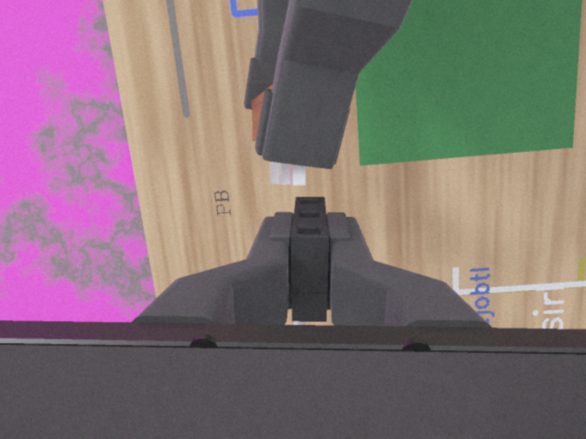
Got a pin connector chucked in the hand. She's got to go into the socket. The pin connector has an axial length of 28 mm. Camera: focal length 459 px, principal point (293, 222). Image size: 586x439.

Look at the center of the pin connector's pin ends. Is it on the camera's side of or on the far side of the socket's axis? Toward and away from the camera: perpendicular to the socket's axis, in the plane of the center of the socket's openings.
far side

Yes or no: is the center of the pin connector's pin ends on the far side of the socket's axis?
yes

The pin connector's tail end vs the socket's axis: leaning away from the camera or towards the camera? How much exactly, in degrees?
away, 14 deg

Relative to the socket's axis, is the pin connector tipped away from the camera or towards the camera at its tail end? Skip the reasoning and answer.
away

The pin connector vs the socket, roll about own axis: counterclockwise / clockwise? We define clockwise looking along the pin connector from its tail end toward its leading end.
counterclockwise

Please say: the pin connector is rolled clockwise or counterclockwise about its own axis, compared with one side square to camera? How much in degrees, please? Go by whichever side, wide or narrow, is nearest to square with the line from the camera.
counterclockwise, 15 deg

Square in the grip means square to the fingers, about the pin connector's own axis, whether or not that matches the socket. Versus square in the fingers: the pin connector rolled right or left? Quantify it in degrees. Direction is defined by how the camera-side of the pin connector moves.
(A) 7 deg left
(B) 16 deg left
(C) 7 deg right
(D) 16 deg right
C

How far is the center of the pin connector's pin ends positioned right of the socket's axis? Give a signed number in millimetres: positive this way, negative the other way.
-6.9

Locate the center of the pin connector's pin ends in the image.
(286, 184)

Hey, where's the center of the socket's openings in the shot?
(310, 213)

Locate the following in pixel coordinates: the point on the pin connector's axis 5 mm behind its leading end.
(285, 167)

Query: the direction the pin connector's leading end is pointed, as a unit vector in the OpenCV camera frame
[0.01, 0.99, 0.10]

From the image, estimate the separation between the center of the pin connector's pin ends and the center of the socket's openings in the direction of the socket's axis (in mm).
3.6 mm

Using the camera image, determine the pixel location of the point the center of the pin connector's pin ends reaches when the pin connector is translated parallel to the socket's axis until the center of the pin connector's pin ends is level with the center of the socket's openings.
(286, 195)

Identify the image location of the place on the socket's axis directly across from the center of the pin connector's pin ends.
(310, 201)

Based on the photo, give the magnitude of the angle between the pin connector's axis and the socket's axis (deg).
14 deg
